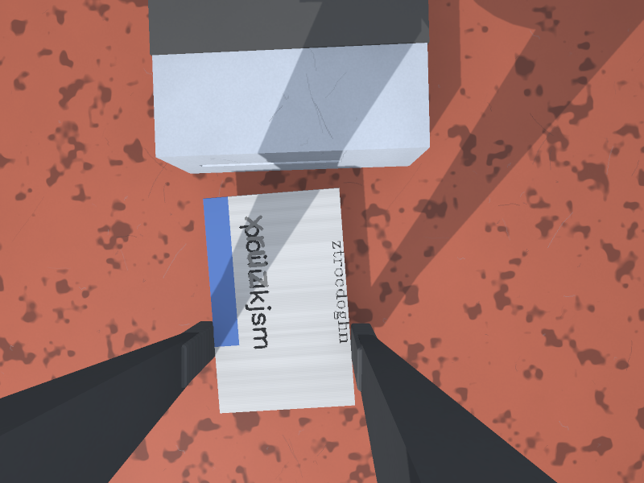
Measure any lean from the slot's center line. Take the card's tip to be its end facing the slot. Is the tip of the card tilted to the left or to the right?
The tip is tilted to the left.
